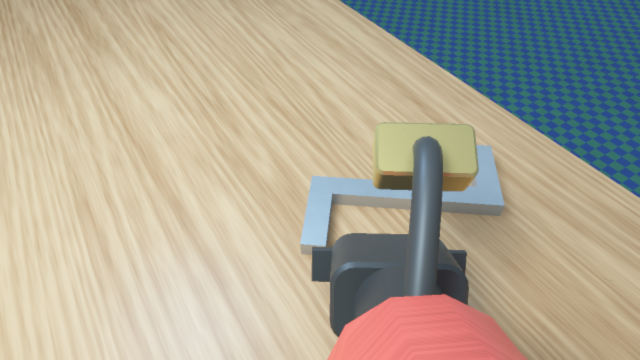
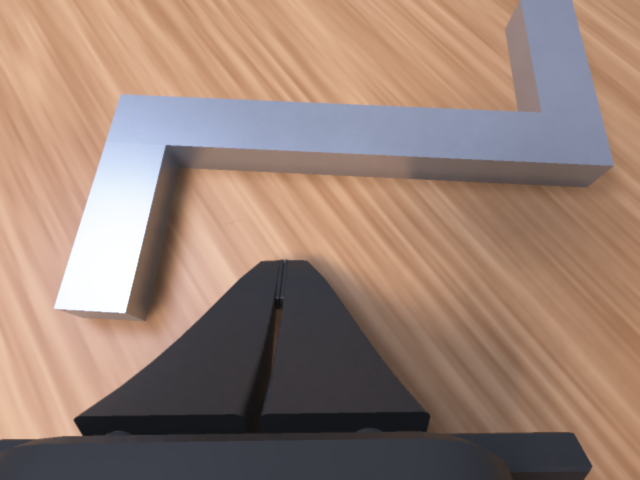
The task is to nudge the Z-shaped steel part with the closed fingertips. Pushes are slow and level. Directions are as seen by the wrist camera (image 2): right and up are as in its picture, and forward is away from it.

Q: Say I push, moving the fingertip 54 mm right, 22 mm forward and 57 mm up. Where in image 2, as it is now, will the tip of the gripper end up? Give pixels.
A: (441, 101)

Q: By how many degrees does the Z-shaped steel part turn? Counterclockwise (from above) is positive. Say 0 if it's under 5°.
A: 10

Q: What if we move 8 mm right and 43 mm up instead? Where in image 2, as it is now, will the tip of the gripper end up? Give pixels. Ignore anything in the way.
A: (311, 119)

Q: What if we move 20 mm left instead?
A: (218, 264)

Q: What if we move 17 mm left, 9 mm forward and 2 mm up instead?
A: (233, 255)
